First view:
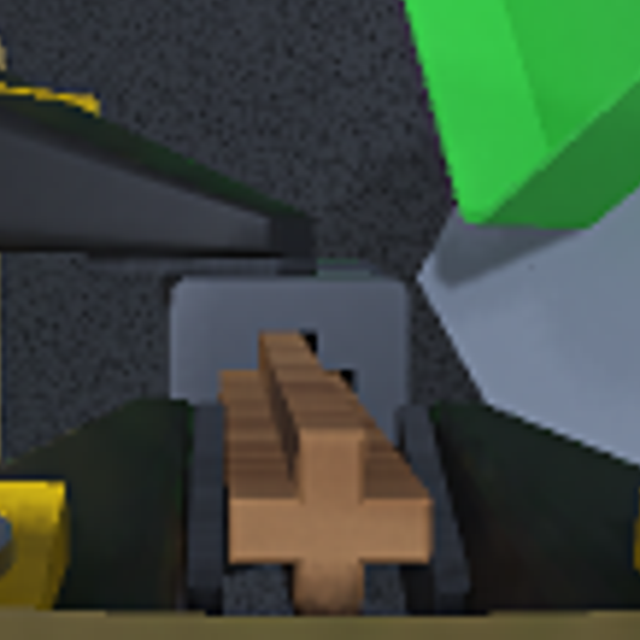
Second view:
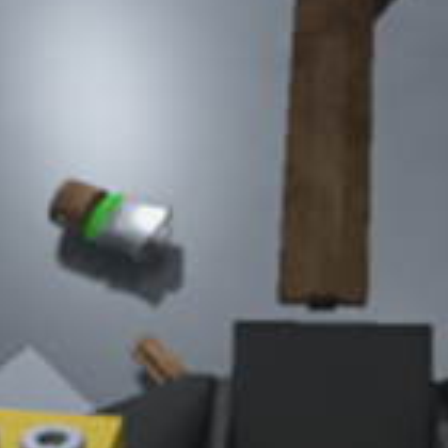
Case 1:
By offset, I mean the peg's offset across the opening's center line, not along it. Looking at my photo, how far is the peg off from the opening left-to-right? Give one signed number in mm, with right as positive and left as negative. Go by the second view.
-1.1 mm

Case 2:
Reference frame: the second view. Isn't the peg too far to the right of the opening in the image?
No

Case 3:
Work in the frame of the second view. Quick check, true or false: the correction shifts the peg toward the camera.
False
